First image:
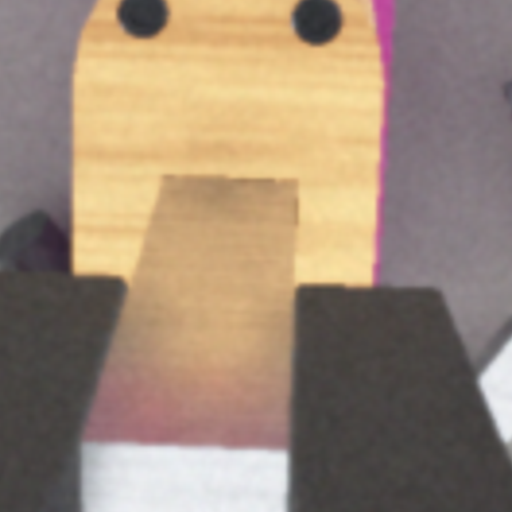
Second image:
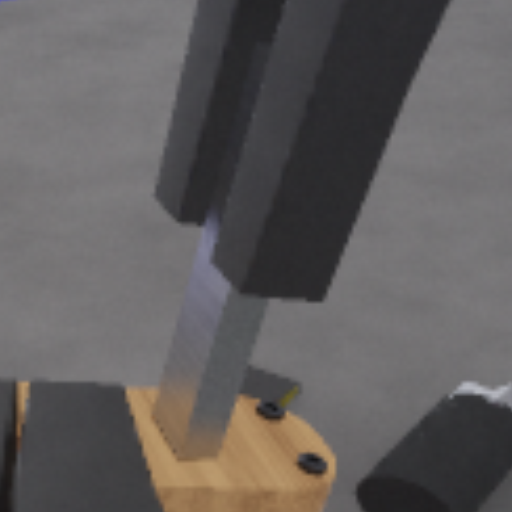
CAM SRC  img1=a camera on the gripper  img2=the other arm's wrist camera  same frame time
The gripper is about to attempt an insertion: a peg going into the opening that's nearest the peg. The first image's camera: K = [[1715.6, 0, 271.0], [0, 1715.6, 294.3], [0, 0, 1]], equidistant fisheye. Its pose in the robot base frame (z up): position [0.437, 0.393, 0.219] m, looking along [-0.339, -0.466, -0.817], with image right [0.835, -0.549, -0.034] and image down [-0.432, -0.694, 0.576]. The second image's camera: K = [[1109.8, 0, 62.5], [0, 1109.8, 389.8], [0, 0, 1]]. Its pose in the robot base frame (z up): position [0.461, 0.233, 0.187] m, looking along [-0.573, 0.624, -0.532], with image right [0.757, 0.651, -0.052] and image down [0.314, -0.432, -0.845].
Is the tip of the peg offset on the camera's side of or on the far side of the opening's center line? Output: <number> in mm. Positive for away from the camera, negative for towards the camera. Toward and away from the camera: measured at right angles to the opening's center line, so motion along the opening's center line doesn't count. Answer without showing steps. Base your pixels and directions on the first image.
0.0
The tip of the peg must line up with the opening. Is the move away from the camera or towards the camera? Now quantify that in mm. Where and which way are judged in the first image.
0.0 mm
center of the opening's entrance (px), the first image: (229, 212)
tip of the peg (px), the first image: (229, 213)
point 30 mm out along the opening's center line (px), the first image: (207, 348)
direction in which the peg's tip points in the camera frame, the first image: [0.03, -0.34, 0.94]
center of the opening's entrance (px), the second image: (183, 436)
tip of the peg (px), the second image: (183, 435)
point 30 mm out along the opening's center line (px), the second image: (246, 229)
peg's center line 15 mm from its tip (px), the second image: (213, 337)
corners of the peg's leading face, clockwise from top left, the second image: (151, 413), (189, 415), (217, 459), (177, 457)
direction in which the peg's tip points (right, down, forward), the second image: [-0.20, 0.86, 0.46]
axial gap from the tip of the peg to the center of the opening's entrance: 0.1 mm
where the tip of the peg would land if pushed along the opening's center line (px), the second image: (183, 436)
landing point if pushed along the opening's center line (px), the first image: (229, 212)
